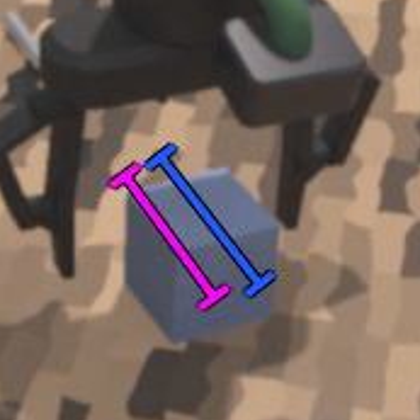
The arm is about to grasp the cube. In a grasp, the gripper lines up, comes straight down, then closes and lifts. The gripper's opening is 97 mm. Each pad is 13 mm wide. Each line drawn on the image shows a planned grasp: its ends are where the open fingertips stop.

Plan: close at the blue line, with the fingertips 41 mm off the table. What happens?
It's held firmly, and lifts cleanly.
